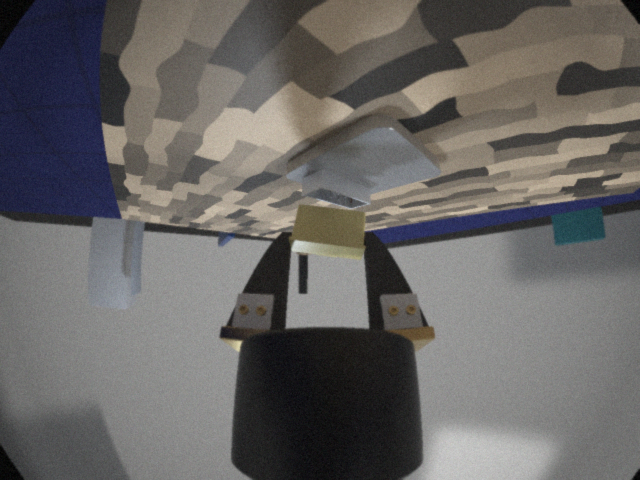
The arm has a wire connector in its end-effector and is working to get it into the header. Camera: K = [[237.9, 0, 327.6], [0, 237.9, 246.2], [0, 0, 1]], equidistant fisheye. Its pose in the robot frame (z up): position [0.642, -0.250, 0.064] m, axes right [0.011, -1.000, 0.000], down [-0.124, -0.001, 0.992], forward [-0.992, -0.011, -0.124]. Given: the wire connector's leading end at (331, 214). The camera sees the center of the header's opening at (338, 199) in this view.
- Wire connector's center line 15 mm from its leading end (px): (328, 236)
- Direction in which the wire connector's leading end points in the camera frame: [0.13, -0.90, 0.43]
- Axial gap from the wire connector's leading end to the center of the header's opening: 9.4 mm
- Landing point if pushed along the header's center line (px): (331, 199)
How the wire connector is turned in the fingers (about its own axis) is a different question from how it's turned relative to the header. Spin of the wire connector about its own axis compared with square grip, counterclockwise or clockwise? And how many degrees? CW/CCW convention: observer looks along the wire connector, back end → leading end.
1° clockwise
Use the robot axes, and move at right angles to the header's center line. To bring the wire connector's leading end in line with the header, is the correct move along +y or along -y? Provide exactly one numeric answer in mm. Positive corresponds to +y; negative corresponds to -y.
-4.0
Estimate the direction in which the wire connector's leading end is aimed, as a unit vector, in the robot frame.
[-0.31, -0.13, -0.94]
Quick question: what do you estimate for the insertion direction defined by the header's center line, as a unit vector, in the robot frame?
[0.00, 0.00, -1.00]
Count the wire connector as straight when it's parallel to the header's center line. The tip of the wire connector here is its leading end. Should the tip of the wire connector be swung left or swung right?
It should be swung left.
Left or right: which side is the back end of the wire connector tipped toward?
Left
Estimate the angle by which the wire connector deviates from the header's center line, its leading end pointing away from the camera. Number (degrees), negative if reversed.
19
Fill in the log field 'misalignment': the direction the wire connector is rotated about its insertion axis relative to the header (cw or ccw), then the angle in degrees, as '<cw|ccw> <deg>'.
ccw 43
